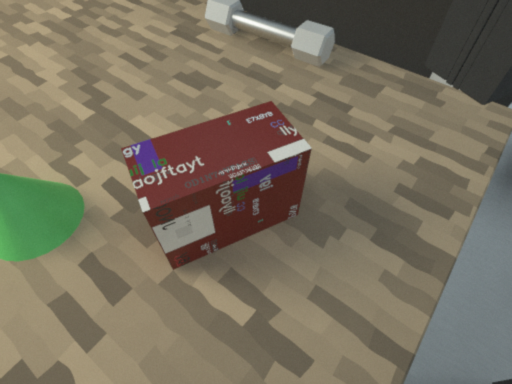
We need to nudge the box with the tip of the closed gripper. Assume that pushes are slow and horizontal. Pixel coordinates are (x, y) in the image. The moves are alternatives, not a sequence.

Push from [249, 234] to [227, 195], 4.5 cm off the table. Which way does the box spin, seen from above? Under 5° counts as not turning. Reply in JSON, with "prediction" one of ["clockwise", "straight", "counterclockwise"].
{"prediction": "straight"}

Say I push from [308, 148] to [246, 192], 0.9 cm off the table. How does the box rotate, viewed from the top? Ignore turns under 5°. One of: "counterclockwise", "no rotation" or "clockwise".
no rotation

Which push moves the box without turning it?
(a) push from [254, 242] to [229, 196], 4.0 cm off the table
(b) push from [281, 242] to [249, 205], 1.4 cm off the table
(a)
